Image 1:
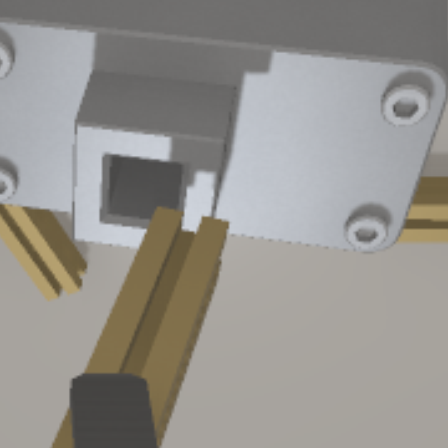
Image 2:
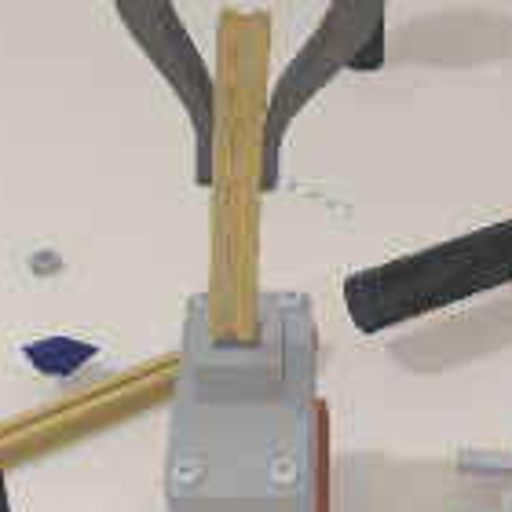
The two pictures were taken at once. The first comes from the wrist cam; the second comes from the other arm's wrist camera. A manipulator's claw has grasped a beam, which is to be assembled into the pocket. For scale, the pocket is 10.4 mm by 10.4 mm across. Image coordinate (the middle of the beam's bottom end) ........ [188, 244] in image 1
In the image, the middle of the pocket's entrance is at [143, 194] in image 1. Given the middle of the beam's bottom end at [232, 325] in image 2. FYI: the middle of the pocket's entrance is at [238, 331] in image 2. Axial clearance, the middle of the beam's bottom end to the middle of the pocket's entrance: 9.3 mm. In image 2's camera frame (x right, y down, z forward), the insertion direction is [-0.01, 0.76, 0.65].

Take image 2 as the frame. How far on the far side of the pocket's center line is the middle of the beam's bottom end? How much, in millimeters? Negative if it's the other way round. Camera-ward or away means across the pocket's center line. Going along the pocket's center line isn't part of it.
-7.7
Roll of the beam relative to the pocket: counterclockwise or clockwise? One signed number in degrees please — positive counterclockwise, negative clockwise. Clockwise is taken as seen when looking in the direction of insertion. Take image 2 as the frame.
-1
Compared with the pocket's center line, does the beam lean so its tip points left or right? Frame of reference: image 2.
left
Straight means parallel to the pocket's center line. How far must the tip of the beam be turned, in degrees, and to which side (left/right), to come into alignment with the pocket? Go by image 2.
6 degrees, right
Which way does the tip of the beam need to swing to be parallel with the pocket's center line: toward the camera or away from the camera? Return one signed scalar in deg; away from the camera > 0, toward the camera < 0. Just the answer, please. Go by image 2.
5
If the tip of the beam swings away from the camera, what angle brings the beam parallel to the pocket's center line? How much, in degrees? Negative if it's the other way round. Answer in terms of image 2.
5
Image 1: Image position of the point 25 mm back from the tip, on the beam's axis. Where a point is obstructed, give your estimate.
[143, 358]
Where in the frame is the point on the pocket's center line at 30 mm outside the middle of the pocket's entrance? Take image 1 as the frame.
[105, 340]
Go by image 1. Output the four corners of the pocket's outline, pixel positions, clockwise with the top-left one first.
[109, 159], [182, 168], [175, 227], [106, 218]
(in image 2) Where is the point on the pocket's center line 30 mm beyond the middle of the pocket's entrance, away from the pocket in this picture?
[228, 231]
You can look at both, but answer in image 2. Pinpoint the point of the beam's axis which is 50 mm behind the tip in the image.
[239, 130]
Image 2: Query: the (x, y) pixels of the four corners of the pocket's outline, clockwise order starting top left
[218, 317], [261, 316], [259, 346], [214, 347]
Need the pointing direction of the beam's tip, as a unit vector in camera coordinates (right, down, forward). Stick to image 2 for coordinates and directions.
[-0.10, 0.82, 0.57]
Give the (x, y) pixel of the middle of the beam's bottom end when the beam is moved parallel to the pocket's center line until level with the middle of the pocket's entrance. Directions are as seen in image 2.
[235, 354]
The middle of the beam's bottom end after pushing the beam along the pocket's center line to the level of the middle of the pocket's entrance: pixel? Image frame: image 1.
[196, 202]
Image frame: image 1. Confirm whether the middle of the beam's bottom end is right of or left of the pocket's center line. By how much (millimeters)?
right, 7.8 mm
